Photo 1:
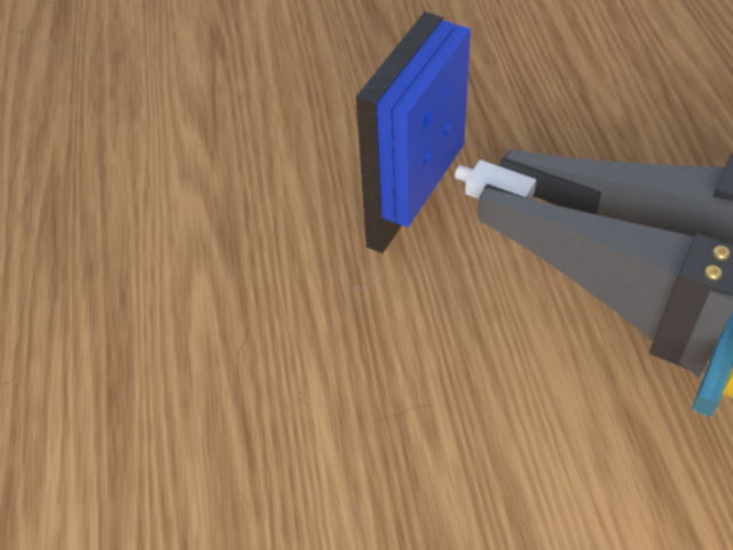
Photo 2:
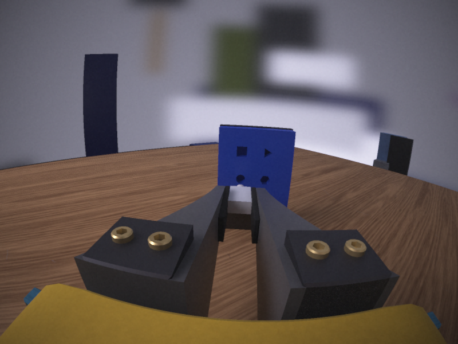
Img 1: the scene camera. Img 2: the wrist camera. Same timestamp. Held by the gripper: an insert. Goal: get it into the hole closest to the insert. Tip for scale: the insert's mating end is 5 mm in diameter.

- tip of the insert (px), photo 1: (457, 171)
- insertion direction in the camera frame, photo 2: [0.06, -0.27, 0.96]

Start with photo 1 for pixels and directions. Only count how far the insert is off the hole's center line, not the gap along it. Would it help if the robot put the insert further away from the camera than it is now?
No

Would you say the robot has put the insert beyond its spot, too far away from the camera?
Yes
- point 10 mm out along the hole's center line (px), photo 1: (452, 166)
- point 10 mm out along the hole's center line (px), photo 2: (240, 184)
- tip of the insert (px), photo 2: (240, 188)
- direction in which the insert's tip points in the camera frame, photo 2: [0.06, -0.27, 0.96]
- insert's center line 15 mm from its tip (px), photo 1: (497, 185)
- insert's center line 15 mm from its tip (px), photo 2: (239, 198)
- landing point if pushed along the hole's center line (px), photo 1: (427, 160)
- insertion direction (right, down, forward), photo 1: [-0.87, -0.36, 0.32]
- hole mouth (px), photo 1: (426, 156)
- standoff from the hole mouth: 11.9 mm
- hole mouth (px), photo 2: (240, 179)
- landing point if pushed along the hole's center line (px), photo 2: (240, 181)

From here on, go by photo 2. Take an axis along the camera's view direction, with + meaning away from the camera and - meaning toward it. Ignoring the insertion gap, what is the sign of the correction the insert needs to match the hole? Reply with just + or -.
-

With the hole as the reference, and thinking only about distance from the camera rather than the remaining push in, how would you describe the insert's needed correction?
Closer to the camera

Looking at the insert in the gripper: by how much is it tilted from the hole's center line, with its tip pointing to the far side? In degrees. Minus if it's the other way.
0
